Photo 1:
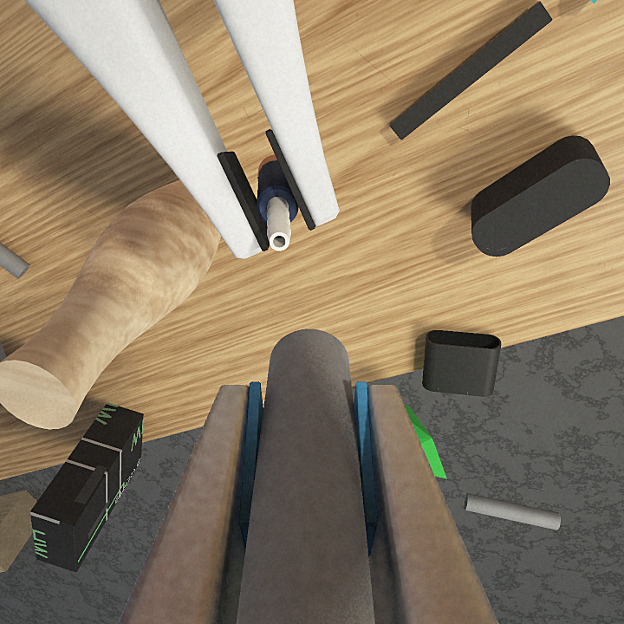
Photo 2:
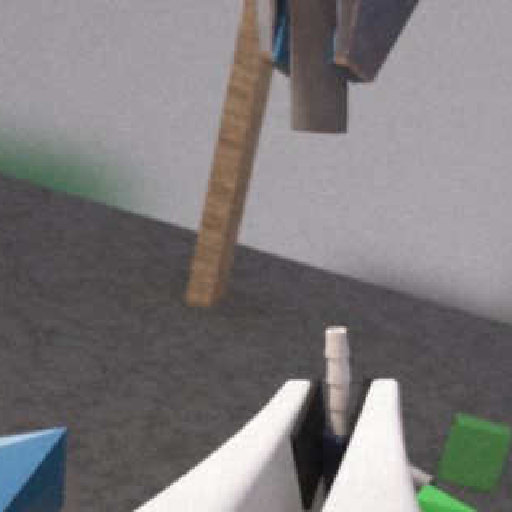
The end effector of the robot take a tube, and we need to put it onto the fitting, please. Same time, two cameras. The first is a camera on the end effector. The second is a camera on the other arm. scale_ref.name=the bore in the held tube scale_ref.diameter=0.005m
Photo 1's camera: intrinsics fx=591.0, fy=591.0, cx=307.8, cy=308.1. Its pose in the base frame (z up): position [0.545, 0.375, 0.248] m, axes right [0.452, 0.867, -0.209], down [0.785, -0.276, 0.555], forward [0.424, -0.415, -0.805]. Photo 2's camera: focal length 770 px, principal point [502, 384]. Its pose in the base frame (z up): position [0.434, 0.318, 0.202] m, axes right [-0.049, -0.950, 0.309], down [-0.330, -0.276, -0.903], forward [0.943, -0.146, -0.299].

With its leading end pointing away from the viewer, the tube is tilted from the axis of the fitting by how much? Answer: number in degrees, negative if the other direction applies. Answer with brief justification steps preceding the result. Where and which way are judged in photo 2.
If it were straight, the tube would be seen about 89° from end-on
It's seen about 87° from end-on
Its back end leans 89 - 87 = 2° toward the viewer, so its leading end points away from the viewer
So: +2

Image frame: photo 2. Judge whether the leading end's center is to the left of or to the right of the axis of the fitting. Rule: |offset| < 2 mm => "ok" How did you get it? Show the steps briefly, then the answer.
Leading end at [319, 131], fitting at [336, 330]
Gap along the axis ≈ 36.3 mm
Pushed straight on, it lands at [331, 325]
Its miss has a component of 4.1 px to the left
Scale that way ≈ 5.26 px/mm
Offset = 4.1 / 5.26 = 0.8 mm
So: ok

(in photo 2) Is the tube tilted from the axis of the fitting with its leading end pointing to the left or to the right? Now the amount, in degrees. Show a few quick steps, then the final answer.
Leading end at [319, 131]
20 mm back along its center line: [318, 9]
If it were straight, that would be at [311, 9]
The difference has a component of 7.0 px to the right
At about 5.96 px/mm, that's 7.0 / 5.96 = 1.2 mm
Its back end leans asin(1.2 / 20) = 3° that way, so its leading end points to the left
So: Left, 3 degrees

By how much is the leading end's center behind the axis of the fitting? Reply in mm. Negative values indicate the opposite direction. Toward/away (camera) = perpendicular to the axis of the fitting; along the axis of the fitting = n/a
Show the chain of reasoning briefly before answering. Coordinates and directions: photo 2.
Photo 2: leading end at [319, 131], fitting at [336, 330]
Photo 1: leading end at [309, 362], fitting at [279, 241]
Let g be the gap along the axis, d the offset away from photo 2's camera, and s the offset to the right in photo 2
s ≈ -0.8 mm
In photo 2 it looks 36.1 mm out along the axis: 0.97 g + 0.26 d = 36.1
In photo 1 it looks 15.3 mm out along the axis: 0.34 g + 0.76 d + 0.54 s = 15.3
Solving: g = 36.0 mm, d = 4.6 mm
So: +4.6

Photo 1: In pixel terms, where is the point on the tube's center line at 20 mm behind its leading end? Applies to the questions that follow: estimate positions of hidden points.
[307, 473]

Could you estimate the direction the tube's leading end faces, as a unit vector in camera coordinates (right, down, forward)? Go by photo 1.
[0.01, -0.45, 0.89]

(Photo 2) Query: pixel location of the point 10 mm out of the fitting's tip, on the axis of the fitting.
[333, 279]

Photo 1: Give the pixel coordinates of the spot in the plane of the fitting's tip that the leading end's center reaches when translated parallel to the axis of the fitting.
[297, 256]
